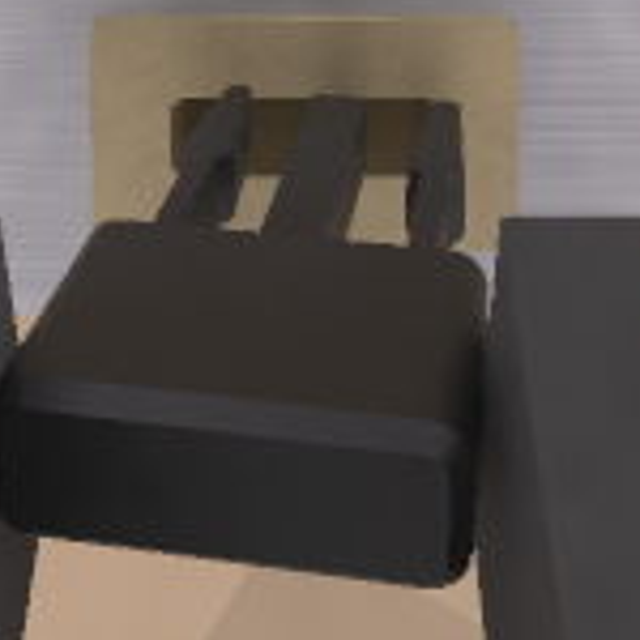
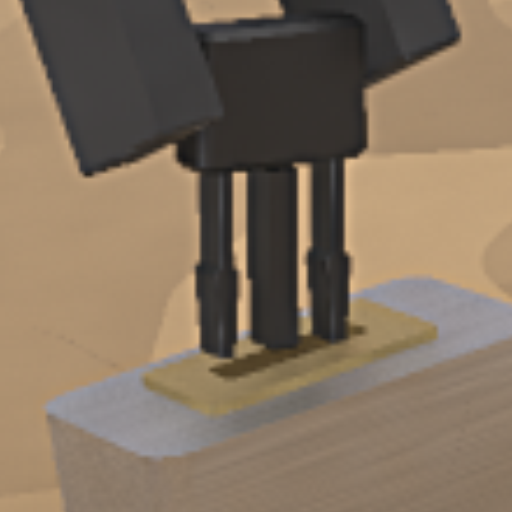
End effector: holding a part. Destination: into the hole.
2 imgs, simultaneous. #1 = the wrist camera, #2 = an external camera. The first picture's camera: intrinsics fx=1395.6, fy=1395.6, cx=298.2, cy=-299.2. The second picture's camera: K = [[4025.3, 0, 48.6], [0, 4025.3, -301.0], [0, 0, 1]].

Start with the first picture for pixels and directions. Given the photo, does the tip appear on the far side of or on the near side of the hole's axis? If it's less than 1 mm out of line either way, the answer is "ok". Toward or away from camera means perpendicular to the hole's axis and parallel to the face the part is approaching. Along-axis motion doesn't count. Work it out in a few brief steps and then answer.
The first picture: tip at [341, 128], hole at [304, 138]
The second picture: tip at [274, 346], hole at [288, 350]
Let g be the gap along the axis, d the offset away from the first picture's camera, and s the offset to the right in the first picture
s ≈ 2.7 mm
In the first picture it looks -0.7 mm out along the axis: 0.43 g + 0.9 d - 0.03 s = -0.7
In the second picture it looks 0.7 mm out along the axis: 0.95 g + 0.27 d - 0.16 s = 0.7
Solving: g = 1.6 mm, d = -1.5 mm
So: Near side

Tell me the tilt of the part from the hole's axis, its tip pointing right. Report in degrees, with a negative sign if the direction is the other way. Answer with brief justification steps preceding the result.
Tip at [341, 128]
30 mm back along its center line: [254, 385]
If it were straight, that would be at [359, 391]
The difference has a component of 104.7 px left
At about 19.88 px/mm, that's 104.7 / 19.88 = 5.3 mm
Its rear end leans asin(5.3 / 30) = 10° that way, so its tip points right
So: +10

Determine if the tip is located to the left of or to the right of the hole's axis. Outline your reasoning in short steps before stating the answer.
Tip at [341, 128], hole at [304, 138]
Gap along the axis ≈ 1.6 mm
Pushed straight in, it lands at [340, 118]
Its miss has a component of 36.9 px right
Scale that way ≈ 13.76 px/mm
Offset = 36.9 / 13.76 = 2.7 mm
So: Right

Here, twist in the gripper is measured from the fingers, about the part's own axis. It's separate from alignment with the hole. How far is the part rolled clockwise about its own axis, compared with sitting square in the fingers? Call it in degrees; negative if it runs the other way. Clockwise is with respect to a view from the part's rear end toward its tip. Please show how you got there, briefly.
Across its tip, its midline runs from [226, 119] to [459, 137]
Square in the fingers, that would run from [226, 119] to [459, 137]
So it's rolled about 0°
So: 0
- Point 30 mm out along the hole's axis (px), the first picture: [307, 399]
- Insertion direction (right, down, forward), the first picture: [0.00, -0.14, 0.99]
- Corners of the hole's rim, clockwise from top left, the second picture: [204, 369], [345, 320], [372, 330], [230, 380]
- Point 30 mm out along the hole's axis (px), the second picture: [245, 104]
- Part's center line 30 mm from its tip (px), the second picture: [270, 90]
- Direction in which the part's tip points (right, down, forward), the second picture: [0.02, 1.00, 0.08]
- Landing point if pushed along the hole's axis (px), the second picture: [276, 359]
